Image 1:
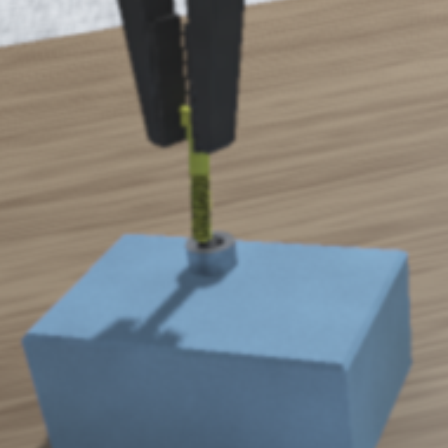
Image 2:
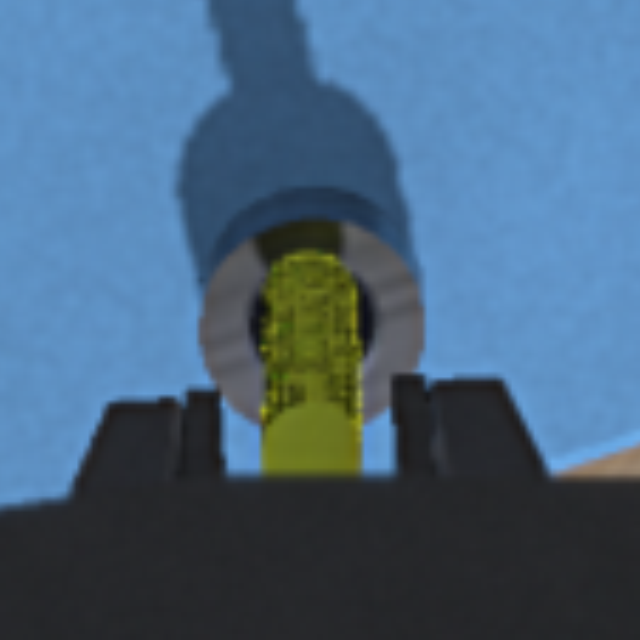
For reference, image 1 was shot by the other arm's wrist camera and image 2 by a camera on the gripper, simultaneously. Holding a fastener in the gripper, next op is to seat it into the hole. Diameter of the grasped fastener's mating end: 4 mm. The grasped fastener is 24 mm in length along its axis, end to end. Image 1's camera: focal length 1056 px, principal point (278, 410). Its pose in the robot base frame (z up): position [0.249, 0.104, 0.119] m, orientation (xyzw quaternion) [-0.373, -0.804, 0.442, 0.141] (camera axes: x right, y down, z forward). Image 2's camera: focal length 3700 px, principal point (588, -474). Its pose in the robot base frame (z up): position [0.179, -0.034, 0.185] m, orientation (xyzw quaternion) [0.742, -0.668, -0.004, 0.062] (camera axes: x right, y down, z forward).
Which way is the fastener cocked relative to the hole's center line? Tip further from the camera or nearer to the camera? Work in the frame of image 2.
nearer
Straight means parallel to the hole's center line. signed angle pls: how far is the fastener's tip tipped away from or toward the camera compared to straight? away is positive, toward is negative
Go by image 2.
-10°
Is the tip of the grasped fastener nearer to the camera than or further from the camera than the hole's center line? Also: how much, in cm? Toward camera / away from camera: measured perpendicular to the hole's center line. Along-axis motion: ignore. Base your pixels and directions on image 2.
nearer, 0.21 cm
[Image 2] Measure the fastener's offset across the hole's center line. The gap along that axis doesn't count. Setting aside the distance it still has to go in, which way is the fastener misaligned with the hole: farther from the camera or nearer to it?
Nearer
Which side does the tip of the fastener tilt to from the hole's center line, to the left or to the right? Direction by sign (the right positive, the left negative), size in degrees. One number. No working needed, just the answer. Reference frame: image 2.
0
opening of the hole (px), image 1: (209, 242)
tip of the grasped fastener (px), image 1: (201, 238)
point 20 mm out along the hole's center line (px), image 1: (194, 142)
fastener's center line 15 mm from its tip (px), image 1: (199, 159)
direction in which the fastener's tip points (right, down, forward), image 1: [0.00, 0.89, 0.45]
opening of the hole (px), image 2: (312, 329)
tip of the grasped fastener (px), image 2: (309, 292)
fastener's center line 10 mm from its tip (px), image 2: (311, 411)
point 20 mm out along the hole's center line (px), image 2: (313, 497)
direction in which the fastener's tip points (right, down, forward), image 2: [-0.08, -0.27, 0.96]
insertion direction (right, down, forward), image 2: [-0.08, -0.10, 0.99]
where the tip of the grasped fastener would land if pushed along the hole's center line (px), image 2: (309, 279)
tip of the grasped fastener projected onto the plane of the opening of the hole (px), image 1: (203, 246)
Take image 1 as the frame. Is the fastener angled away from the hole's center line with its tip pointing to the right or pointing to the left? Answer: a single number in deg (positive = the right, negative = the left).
-7
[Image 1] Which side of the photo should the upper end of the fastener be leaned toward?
The left.
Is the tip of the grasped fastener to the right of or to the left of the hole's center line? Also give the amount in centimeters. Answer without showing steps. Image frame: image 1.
left, 0.14 cm
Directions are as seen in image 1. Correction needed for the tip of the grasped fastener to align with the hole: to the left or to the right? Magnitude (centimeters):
right, 0.14 cm
